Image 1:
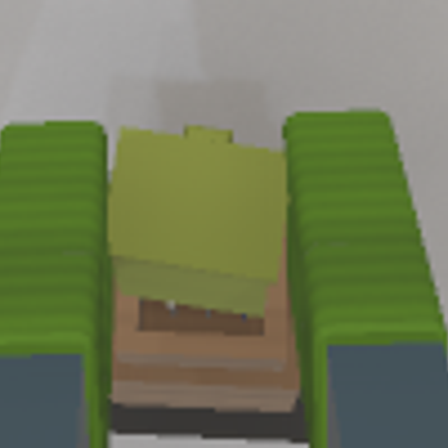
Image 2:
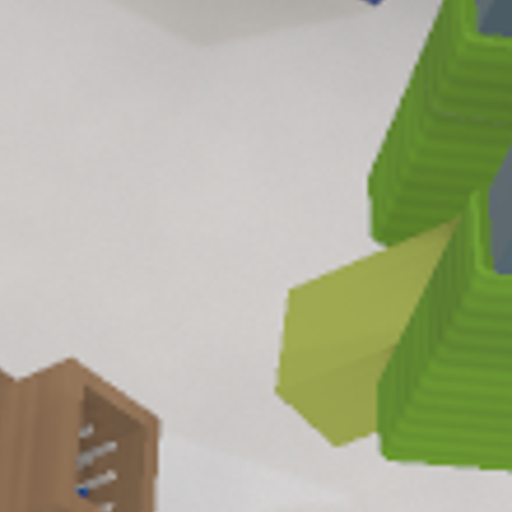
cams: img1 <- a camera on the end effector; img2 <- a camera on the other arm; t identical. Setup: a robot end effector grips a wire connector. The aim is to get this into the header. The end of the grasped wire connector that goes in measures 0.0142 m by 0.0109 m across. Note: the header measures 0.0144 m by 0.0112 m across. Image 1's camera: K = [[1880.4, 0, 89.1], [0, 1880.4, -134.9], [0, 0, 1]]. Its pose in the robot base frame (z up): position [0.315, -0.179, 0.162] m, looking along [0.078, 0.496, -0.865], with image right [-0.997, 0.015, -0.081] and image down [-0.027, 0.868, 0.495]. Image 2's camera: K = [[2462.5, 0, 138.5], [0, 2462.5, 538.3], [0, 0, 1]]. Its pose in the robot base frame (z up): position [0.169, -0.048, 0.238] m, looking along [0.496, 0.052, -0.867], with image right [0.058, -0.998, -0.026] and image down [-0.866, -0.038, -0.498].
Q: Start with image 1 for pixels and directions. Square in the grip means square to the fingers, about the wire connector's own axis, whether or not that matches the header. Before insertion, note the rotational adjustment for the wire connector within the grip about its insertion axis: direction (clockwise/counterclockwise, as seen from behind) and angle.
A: Counterclockwise, 11°

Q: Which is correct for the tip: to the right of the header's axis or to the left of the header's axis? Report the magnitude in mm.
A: left, 0.1 mm

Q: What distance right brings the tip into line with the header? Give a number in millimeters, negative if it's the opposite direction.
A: 0.1

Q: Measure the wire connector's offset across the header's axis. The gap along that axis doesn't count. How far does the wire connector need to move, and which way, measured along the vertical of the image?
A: 1.5 mm toward the top

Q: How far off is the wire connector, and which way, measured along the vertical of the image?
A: 1.5 mm toward the bottom

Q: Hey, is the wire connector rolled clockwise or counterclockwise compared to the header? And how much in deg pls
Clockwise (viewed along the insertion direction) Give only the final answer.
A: clockwise, 7°

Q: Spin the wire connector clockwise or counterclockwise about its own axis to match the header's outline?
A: counterclockwise
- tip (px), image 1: (199, 251)
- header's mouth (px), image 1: (202, 284)
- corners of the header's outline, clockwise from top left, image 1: (141, 232), (266, 237), (264, 336), (137, 330)
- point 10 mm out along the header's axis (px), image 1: (201, 269)
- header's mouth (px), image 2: (111, 458)
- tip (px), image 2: (310, 369)
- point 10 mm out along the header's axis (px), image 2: (178, 431)
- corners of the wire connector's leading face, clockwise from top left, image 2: (286, 290), (345, 346), (334, 448), (272, 393)
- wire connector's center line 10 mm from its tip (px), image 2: (386, 338)
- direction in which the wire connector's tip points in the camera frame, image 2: [-0.76, 0.28, 0.58]
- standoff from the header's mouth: 29.5 mm
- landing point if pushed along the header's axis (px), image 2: (102, 452)
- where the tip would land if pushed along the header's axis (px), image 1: (201, 297)

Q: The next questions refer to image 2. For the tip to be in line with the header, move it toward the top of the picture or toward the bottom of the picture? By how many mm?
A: down, 1.0 mm
